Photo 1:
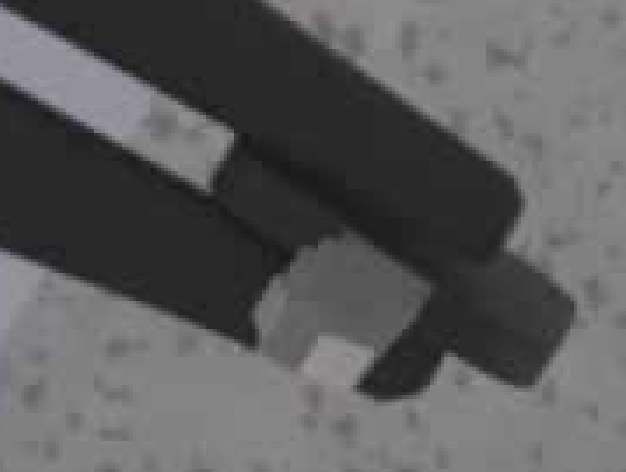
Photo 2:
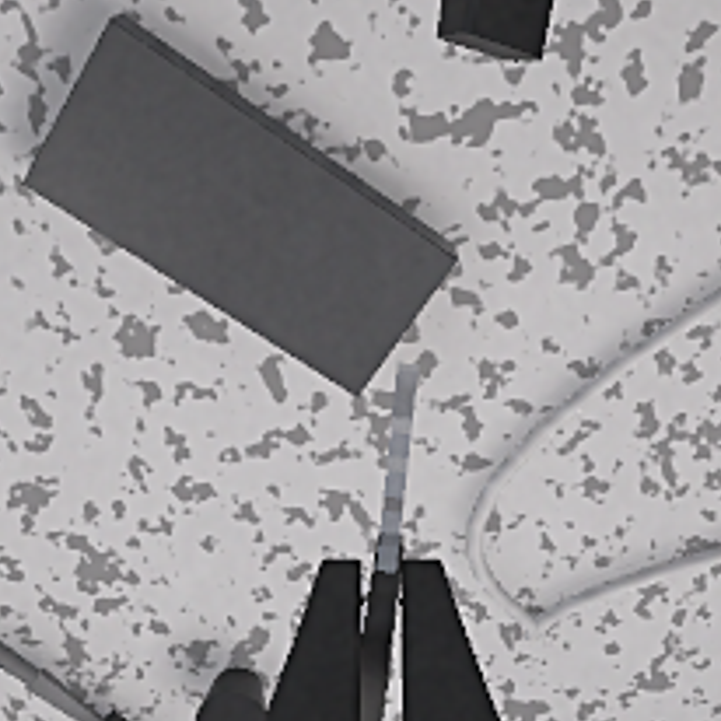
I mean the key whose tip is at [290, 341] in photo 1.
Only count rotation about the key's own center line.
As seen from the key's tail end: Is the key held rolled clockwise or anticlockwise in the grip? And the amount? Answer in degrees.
Anticlockwise, 4°
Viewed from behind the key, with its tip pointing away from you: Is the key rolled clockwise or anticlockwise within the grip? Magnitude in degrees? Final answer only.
Anticlockwise, 4°
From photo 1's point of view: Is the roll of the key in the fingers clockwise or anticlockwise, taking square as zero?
Clockwise
